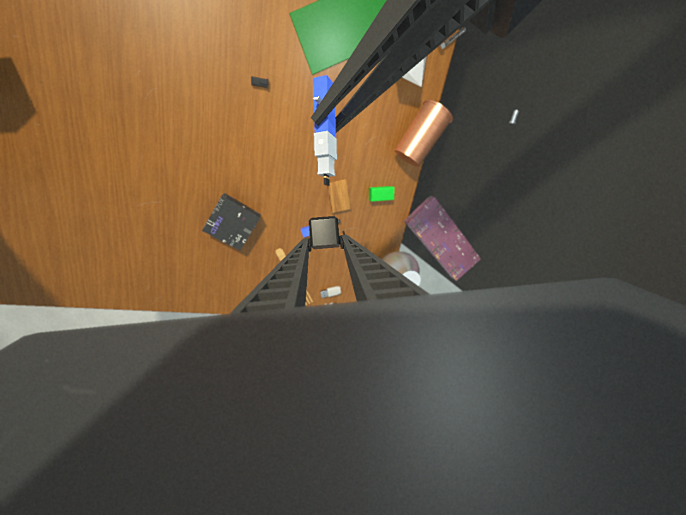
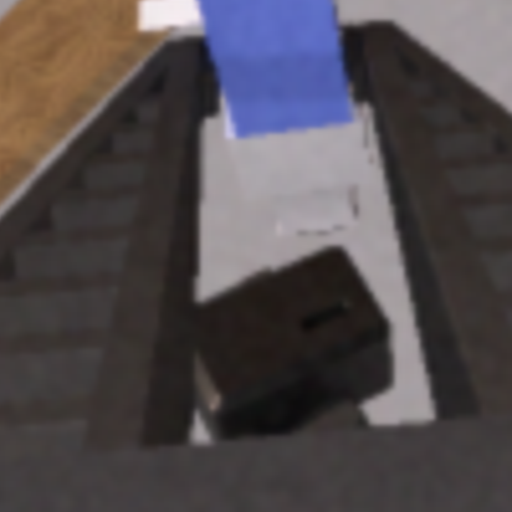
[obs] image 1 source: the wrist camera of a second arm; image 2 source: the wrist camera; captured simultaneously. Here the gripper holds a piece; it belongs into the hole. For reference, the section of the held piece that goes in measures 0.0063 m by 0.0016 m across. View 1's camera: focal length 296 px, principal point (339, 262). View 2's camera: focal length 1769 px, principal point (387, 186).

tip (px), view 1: (326, 185)
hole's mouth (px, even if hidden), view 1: (327, 221)
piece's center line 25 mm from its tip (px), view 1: (325, 144)
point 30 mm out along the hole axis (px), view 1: (323, 173)
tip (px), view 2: (321, 227)
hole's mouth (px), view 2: (324, 315)
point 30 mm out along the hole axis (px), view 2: (313, 184)
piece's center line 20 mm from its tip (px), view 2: (302, 142)
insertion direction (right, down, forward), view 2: [0.02, 0.57, 0.82]
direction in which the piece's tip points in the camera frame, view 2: [0.08, 0.49, 0.87]
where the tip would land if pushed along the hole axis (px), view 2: (329, 322)
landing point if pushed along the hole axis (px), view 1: (329, 221)
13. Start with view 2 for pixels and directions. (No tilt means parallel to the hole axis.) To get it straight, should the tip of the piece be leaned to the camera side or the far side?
Lean it 5° to the camera side.
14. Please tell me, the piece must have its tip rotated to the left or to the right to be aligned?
To the left.
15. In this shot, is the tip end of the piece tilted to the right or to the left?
It's tilted to the right.
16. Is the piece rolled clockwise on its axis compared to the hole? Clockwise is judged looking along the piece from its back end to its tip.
yes
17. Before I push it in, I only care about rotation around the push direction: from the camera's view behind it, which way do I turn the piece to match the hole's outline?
Counterclockwise
